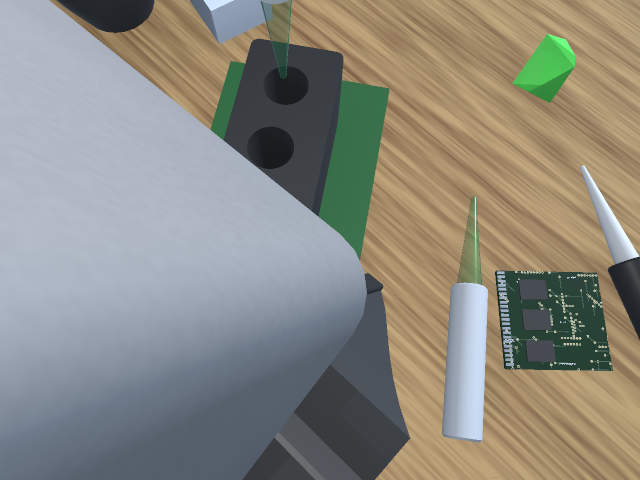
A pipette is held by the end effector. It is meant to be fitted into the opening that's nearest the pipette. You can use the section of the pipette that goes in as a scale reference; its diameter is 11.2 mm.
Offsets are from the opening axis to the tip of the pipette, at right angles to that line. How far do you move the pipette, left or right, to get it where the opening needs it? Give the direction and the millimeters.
1 mm right
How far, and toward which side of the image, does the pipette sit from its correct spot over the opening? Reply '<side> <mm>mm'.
left 1mm
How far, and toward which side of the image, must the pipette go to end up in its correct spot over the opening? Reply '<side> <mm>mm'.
right 1mm
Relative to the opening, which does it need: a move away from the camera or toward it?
toward
